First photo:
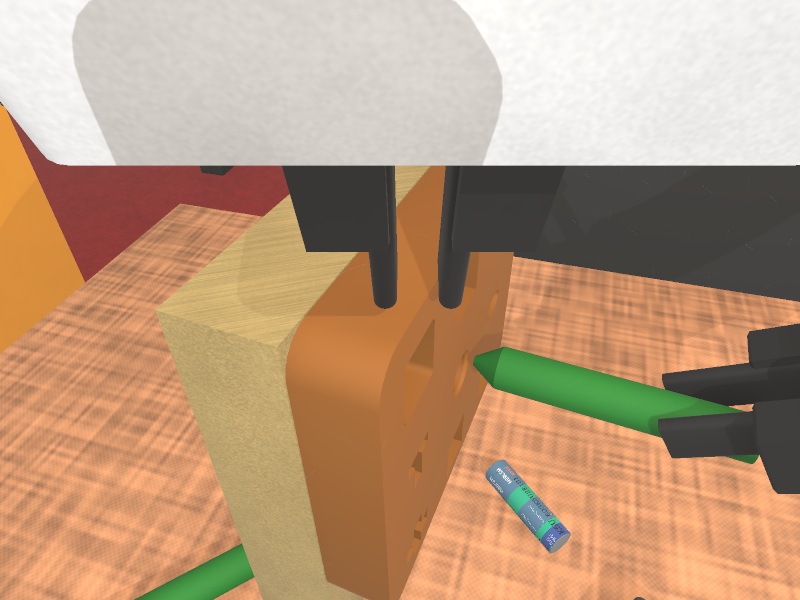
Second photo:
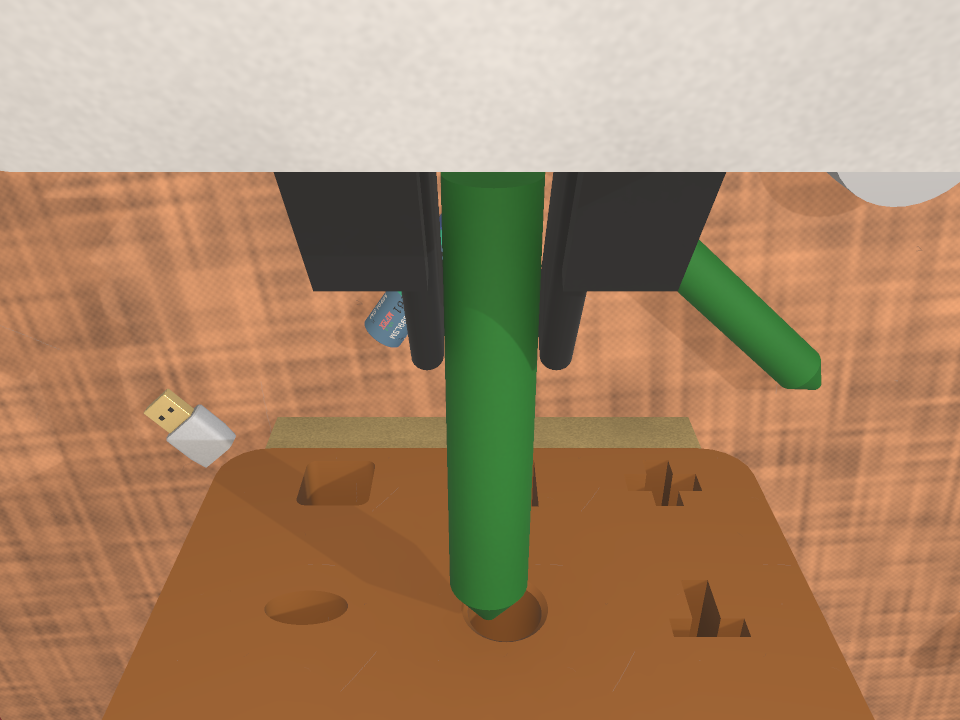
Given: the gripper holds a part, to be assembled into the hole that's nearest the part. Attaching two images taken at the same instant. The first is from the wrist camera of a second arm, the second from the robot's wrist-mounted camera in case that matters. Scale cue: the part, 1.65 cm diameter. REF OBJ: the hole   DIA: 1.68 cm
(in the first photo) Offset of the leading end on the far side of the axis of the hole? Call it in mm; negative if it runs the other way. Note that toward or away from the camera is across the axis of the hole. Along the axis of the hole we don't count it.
-1.3
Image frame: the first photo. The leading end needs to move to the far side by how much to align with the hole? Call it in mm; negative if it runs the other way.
1.3
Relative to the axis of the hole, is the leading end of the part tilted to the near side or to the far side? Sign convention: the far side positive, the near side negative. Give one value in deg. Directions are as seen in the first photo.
0
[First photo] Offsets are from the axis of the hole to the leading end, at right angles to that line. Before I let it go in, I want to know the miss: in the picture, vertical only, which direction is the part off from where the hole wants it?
Up
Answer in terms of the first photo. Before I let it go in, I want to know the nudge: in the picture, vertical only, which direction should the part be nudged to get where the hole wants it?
Down
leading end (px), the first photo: [474, 360]
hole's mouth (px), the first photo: [461, 373]
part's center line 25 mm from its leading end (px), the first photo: [539, 378]
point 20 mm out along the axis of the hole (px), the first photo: [511, 388]
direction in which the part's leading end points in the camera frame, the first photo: [-0.92, -0.24, 0.30]
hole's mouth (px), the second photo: [504, 607]
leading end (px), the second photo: [488, 613]
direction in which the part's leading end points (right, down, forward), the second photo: [0.00, 0.87, 0.49]
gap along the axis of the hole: 3.8 mm
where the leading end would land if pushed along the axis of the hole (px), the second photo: [488, 625]
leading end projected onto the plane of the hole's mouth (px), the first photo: [464, 357]
